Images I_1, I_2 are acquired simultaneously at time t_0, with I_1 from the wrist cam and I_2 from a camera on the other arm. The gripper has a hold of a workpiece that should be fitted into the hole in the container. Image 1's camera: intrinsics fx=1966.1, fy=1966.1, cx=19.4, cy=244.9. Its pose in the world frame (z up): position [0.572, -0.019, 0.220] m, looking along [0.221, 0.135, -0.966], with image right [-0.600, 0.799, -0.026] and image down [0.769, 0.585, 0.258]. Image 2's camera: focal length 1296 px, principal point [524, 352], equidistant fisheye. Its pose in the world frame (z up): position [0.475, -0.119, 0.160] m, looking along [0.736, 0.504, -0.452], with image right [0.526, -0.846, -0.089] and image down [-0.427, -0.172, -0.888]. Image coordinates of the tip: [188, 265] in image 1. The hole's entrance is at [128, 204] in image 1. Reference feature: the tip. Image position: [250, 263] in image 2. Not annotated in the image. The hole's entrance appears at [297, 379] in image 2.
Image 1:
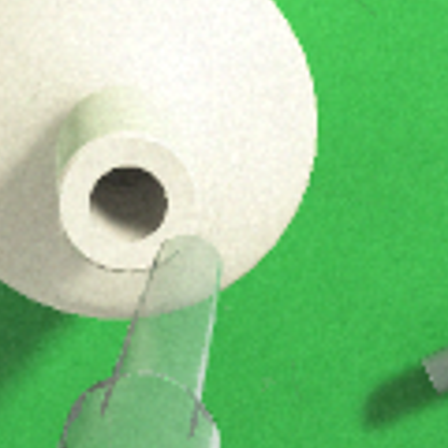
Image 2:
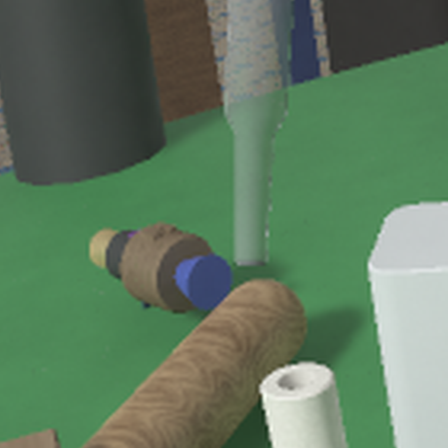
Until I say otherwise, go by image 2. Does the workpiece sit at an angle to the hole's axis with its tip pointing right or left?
Left

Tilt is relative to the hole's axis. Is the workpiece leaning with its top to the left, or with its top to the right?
Top to the right

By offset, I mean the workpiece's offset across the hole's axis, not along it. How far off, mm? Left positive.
3.6 mm

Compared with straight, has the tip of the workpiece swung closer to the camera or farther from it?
closer

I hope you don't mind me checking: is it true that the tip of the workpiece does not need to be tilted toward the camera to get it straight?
Yes

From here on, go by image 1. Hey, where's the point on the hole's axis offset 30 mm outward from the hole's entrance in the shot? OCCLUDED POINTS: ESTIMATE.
[141, 318]

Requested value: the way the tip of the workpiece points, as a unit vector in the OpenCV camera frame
[0.20, -0.46, 0.87]

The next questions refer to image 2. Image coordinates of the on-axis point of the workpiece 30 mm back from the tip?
[258, 53]

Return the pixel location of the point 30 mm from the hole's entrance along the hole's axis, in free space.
[263, 192]

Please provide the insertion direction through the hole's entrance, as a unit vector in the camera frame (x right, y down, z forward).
[0.09, 0.89, 0.45]

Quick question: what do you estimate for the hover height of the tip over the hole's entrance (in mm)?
19.9 mm

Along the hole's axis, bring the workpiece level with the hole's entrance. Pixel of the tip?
[274, 384]

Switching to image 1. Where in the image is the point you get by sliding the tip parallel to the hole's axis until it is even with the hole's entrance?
[173, 195]

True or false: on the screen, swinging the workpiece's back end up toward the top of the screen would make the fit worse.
False

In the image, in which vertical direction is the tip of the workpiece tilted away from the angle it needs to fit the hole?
Up
